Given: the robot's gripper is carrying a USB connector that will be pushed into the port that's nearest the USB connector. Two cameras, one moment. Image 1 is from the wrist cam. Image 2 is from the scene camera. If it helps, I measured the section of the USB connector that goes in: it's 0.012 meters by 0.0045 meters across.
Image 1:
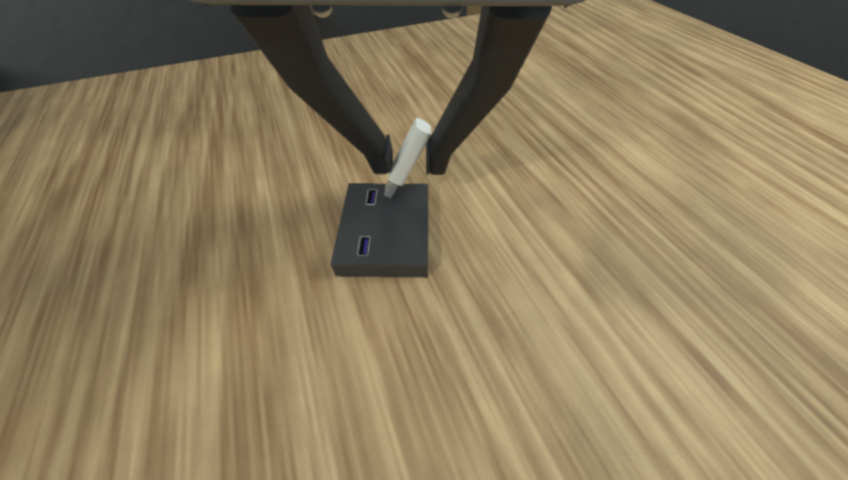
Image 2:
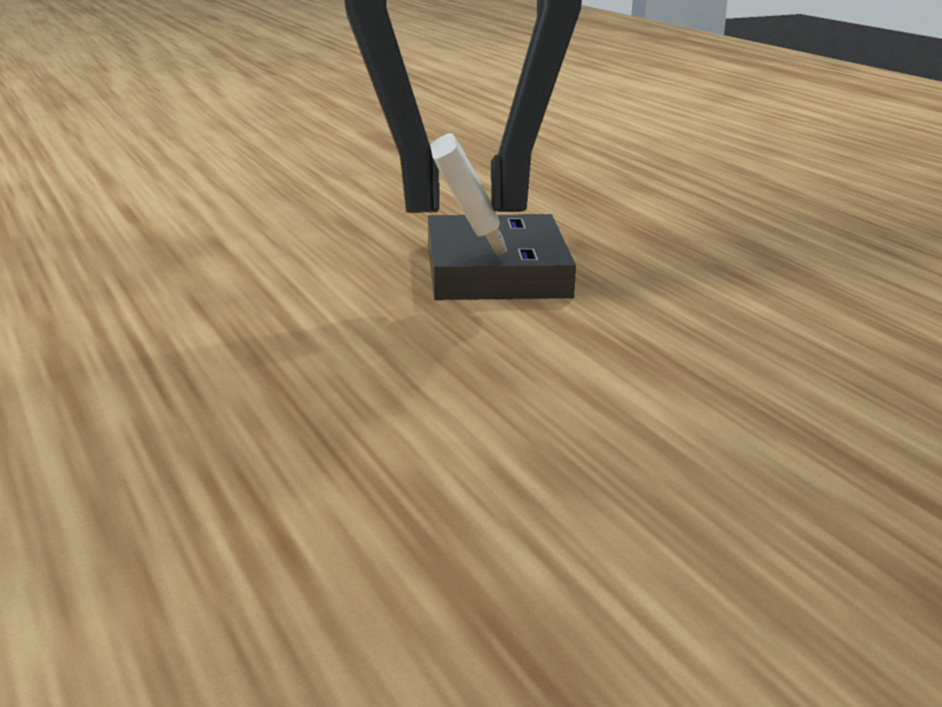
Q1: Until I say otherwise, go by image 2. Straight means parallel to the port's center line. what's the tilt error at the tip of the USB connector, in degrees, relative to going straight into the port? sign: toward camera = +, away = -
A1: -16°

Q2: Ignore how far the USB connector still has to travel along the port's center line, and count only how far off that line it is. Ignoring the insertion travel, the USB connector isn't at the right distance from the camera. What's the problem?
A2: It's too close to the camera.

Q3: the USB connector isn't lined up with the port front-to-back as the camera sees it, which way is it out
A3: forward, toward the camera

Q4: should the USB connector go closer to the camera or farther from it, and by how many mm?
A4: farther from the camera, 2.4 mm

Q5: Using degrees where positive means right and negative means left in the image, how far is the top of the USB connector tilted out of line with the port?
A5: -26°

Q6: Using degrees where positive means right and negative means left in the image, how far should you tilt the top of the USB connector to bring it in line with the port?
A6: 26°

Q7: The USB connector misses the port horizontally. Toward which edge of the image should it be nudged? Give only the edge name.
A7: right
